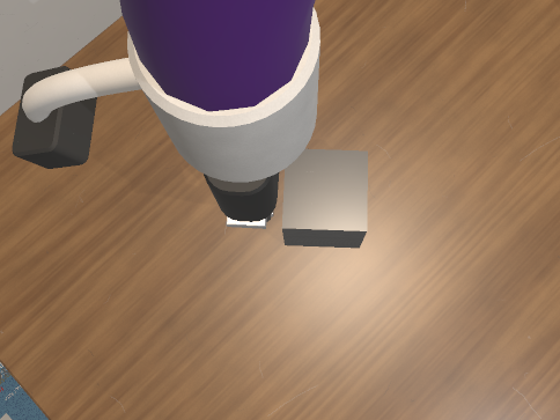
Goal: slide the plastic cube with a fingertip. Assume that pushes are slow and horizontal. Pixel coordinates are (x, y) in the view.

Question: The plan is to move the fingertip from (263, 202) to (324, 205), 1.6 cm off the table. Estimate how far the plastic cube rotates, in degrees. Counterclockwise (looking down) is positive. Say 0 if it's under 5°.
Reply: 0
